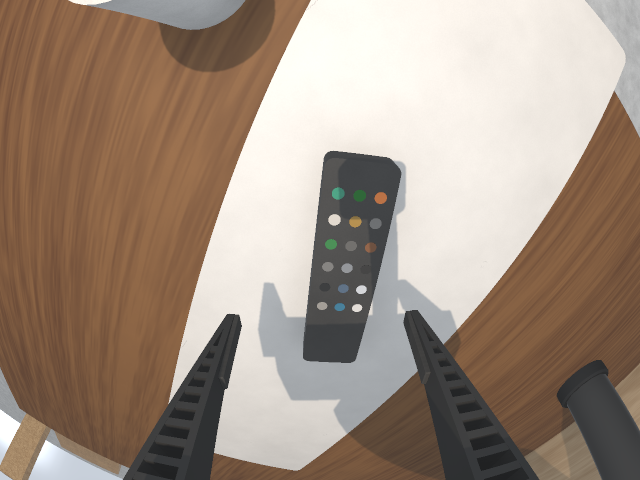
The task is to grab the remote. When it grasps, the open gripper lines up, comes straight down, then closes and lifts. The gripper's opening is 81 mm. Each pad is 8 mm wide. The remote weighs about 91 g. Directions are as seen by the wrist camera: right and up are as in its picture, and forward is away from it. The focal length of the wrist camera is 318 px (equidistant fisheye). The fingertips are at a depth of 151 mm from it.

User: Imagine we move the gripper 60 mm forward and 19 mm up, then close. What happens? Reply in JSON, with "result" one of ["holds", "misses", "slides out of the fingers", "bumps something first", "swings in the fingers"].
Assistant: {"result": "holds"}

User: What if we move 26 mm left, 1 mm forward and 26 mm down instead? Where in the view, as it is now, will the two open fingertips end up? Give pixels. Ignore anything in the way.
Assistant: (196, 363) and (350, 366)

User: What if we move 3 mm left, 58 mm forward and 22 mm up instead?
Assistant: (256, 266) and (377, 264)
